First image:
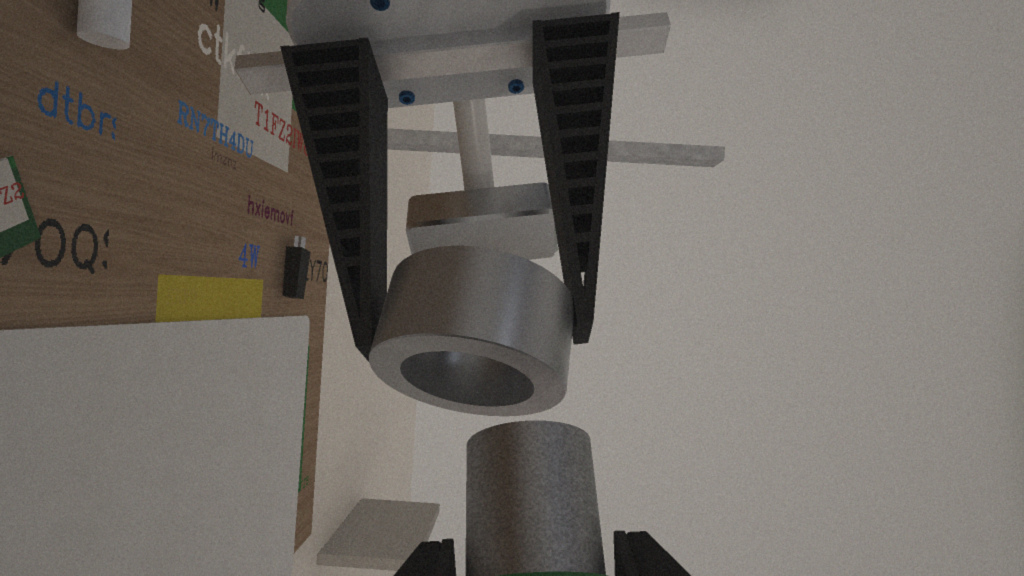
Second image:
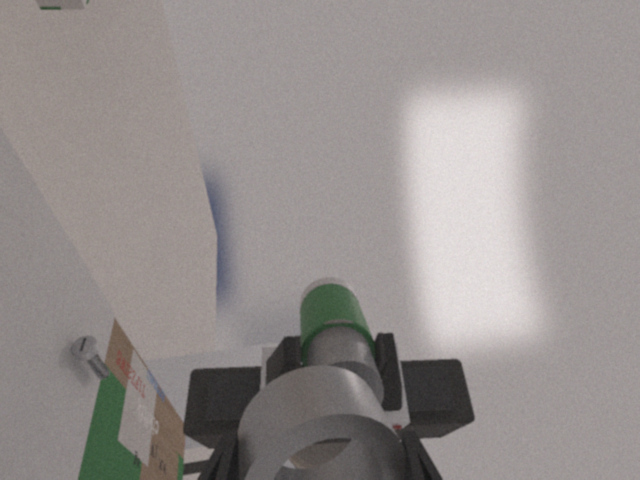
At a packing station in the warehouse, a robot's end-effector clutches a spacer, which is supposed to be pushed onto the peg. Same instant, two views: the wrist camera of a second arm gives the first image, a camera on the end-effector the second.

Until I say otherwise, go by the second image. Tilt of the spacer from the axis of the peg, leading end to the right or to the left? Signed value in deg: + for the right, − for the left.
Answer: -10
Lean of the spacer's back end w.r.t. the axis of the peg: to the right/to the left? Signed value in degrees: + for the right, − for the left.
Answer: 10
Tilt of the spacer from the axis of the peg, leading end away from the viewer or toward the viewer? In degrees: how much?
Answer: toward, 4 deg
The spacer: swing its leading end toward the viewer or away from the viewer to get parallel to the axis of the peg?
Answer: away
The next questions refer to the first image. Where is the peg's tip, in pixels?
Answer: (528, 444)
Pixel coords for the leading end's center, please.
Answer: (467, 381)
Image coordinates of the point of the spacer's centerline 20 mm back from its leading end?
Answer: (482, 299)
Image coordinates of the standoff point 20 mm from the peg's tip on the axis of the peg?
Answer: (523, 355)
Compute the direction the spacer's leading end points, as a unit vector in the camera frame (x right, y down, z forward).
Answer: [-0.14, 0.85, -0.51]
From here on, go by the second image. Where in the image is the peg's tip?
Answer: (346, 394)
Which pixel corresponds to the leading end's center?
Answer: (310, 428)
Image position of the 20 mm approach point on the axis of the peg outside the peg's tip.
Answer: (355, 438)
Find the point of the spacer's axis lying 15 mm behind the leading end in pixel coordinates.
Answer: (323, 470)
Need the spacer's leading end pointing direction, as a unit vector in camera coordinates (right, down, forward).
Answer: [-0.23, -0.27, 0.94]
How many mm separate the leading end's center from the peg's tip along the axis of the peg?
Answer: 13.9 mm
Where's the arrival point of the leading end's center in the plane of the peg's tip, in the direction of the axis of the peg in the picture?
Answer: (309, 399)
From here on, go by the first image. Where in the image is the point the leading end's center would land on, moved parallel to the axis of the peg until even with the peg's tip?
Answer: (466, 445)
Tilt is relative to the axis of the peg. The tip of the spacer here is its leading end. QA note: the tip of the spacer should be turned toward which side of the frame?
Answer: Right
